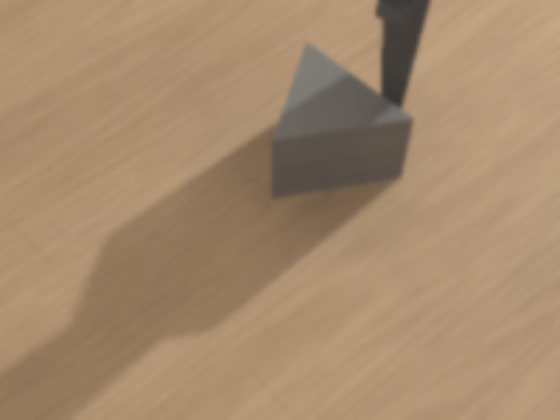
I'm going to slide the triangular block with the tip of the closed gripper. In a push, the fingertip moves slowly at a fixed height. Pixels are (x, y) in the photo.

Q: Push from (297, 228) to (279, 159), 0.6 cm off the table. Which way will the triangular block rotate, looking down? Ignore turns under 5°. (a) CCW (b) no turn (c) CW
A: c
